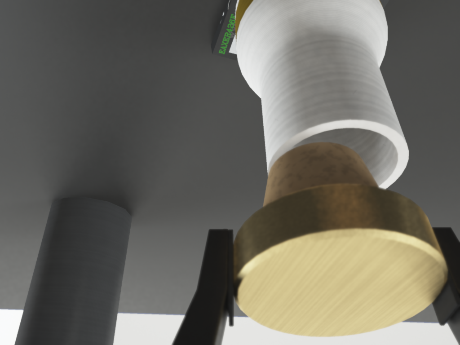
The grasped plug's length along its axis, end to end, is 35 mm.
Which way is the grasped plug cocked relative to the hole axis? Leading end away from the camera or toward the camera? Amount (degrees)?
away, 6.1 degrees

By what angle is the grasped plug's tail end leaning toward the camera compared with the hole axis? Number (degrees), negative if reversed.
6.1

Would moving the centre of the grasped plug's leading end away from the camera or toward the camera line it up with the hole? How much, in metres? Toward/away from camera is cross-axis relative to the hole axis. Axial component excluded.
away, 0.002 m

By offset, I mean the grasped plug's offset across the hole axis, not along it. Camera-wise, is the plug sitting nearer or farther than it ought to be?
nearer
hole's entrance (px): (336,168)
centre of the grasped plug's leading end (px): (315,177)
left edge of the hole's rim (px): (278,179)
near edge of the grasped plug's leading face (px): (308,143)
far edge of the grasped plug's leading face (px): (322,207)
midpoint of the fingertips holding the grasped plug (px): (326,240)
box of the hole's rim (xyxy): [277, 127, 398, 201]
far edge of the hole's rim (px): (341,200)
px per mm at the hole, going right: 3.7
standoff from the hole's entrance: 0.003 m
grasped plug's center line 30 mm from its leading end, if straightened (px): (333,281)
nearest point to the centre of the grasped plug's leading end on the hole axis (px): (338,178)
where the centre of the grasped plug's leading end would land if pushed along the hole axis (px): (314,168)
